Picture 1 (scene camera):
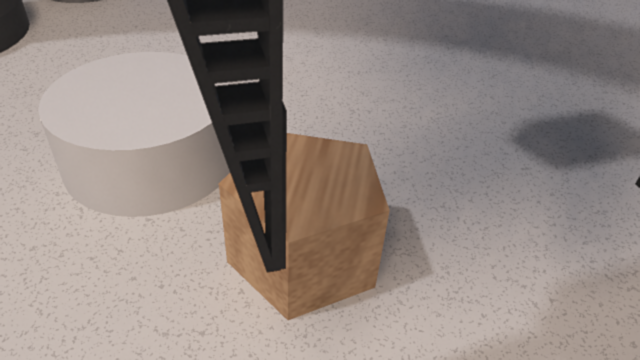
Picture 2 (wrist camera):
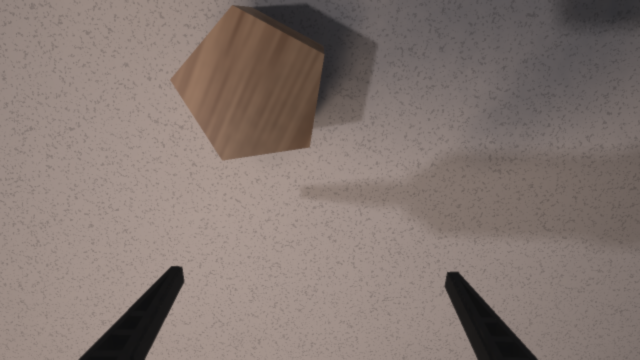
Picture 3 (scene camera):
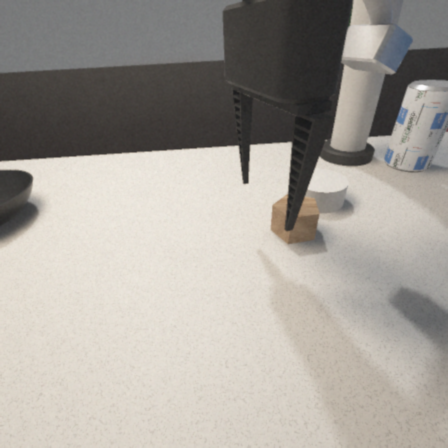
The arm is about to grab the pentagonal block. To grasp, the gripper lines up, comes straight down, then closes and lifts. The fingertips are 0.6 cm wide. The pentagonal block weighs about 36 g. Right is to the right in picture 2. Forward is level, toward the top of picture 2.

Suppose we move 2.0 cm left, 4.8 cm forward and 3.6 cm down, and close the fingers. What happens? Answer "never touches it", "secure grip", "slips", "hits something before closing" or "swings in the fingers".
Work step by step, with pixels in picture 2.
Open fingertips: (141, 100) and (376, 105)
Their height above the table: 2.7 cm
Way in: clear.
The fingers overlap it by 0.8 cm from their tips.
Width at the pads: 4.3 cm
Once gripped, the pads press on it about 20° from head-on.
Weight: about 36 g
Center of mass: (259, 83), 0.5 cm horizontally from the middle of where it's gripped
The pads can hold that.
Answer: secure grip
